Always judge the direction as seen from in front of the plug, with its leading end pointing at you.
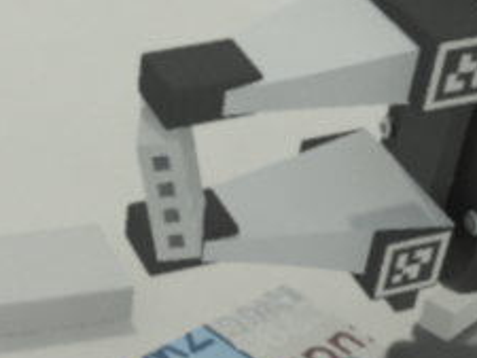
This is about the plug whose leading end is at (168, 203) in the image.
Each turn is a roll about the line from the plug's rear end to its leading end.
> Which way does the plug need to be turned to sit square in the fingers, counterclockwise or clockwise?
clockwise
